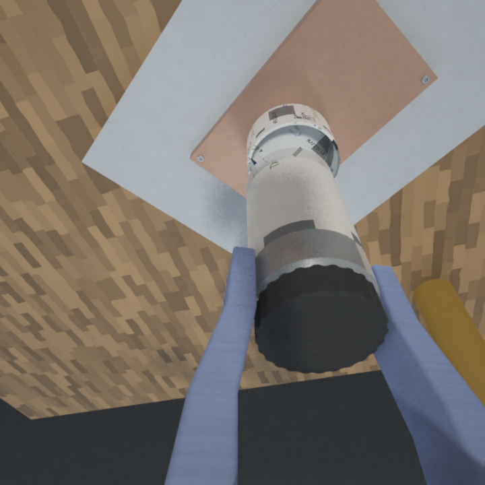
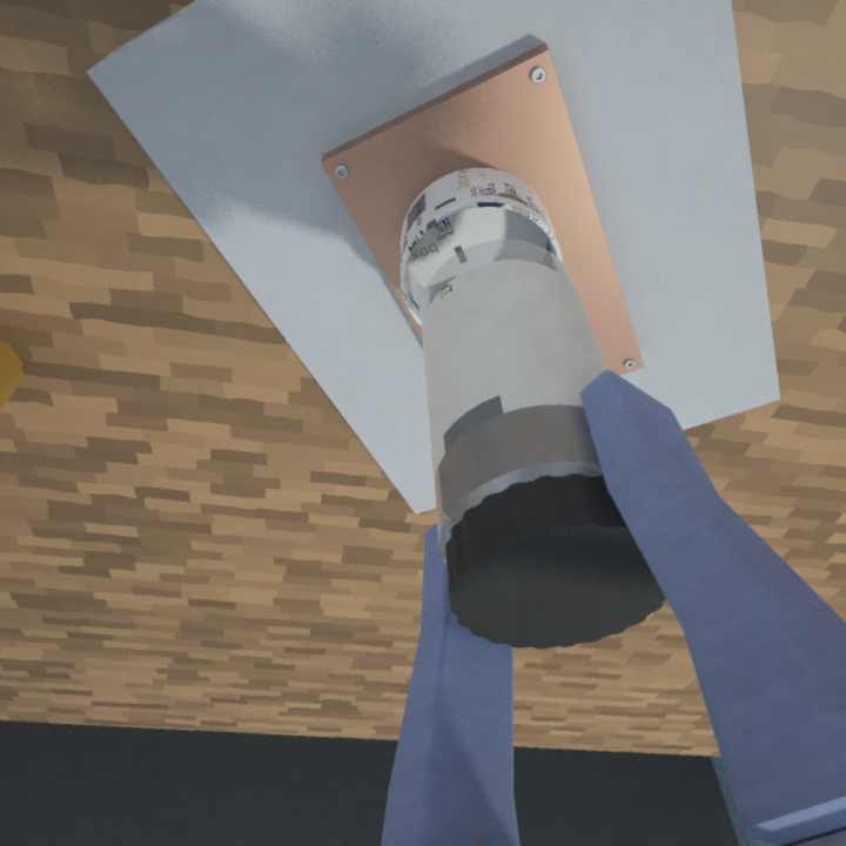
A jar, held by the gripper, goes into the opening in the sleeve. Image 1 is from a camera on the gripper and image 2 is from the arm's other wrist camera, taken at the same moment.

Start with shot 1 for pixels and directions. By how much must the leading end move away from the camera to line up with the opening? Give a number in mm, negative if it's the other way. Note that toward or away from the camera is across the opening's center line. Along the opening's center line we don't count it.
2
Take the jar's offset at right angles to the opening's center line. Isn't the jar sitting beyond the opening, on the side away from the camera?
No
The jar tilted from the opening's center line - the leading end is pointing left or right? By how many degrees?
1 degree left
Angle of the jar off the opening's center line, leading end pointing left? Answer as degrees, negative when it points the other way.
1
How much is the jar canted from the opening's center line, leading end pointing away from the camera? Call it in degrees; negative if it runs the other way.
2
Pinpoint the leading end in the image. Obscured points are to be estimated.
[288, 186]
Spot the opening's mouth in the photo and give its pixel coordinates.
[293, 166]
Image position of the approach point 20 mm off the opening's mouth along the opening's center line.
[297, 184]
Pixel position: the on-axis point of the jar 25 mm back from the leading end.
[294, 211]
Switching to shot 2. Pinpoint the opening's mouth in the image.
[481, 280]
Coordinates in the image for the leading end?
[496, 306]
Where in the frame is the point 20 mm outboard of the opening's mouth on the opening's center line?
[486, 312]
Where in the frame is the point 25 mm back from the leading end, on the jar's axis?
[508, 354]
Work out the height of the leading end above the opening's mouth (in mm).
23
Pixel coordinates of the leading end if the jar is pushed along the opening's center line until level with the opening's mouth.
[490, 269]
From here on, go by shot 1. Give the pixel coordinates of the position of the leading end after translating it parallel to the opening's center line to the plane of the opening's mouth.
[285, 166]
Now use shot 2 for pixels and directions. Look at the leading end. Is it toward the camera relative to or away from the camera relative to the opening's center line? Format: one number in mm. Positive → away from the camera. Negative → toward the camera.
-4
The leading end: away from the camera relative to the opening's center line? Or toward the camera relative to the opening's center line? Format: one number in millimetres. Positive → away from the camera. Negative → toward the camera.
-4
